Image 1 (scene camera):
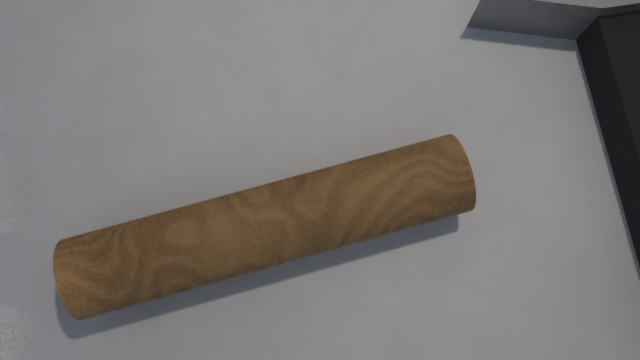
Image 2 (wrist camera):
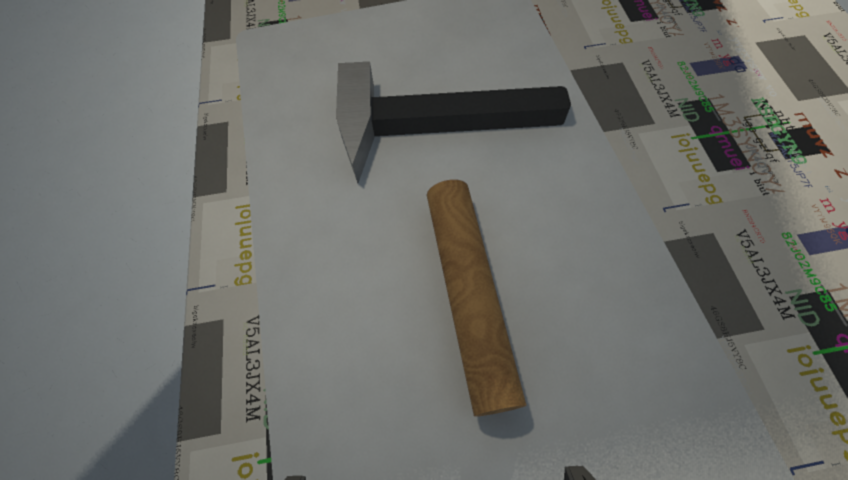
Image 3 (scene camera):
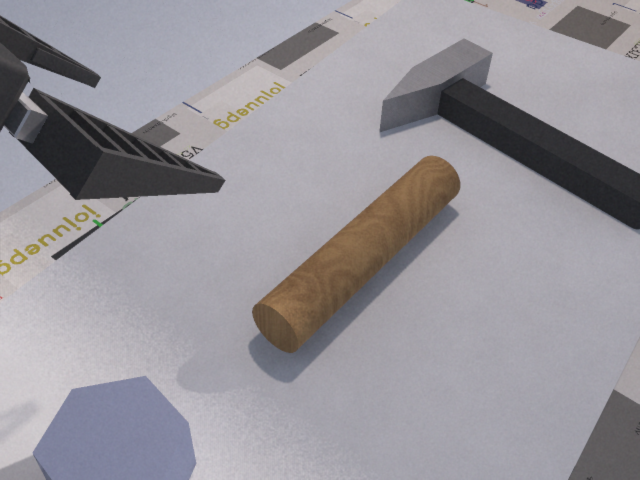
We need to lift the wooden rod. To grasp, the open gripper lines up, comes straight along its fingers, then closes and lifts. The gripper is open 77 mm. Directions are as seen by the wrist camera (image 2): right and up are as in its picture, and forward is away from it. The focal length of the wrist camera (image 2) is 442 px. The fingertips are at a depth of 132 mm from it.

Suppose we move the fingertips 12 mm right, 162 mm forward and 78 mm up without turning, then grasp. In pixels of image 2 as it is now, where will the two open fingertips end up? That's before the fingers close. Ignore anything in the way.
(389, 231) and (504, 227)

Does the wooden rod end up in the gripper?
Yes

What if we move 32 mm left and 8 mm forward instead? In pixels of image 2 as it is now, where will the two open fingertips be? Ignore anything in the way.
(212, 468) and (454, 459)

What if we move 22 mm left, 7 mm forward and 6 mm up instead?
(244, 449) and (487, 441)

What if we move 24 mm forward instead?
(324, 444) and (542, 437)

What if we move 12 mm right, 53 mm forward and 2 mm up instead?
(368, 409) and (552, 402)

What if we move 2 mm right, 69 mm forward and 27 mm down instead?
(351, 457) and (520, 451)

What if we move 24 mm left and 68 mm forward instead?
(294, 400) and (464, 394)
